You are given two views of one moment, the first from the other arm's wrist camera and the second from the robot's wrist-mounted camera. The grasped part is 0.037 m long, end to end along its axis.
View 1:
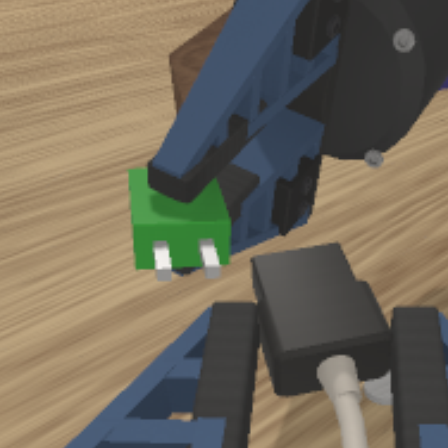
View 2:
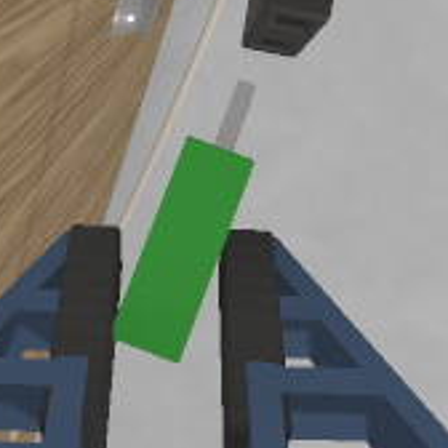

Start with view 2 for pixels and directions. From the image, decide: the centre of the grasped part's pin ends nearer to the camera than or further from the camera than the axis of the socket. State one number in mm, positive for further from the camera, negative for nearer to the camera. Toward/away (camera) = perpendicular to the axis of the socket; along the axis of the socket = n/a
17.3
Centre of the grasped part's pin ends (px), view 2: (244, 93)
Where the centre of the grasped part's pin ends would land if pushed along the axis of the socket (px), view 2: (247, 73)
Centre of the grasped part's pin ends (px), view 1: (188, 273)
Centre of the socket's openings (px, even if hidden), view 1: (295, 263)
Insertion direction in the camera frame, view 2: [0.17, -0.98, 0.10]
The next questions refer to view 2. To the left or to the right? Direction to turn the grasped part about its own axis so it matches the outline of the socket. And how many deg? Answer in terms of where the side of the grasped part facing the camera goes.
7° right
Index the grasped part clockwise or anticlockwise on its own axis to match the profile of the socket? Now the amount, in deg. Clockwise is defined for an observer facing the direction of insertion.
7° clockwise
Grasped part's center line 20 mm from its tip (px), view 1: (178, 222)
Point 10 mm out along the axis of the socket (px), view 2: (268, 120)
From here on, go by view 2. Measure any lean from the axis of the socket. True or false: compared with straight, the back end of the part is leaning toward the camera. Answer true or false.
true
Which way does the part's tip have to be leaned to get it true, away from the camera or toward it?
Toward
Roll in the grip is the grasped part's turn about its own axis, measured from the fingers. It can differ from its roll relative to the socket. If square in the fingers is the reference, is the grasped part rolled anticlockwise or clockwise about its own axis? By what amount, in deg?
1° anticlockwise
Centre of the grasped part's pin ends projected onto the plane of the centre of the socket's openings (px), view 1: (191, 284)
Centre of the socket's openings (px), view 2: (281, 35)
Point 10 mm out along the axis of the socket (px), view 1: (281, 228)
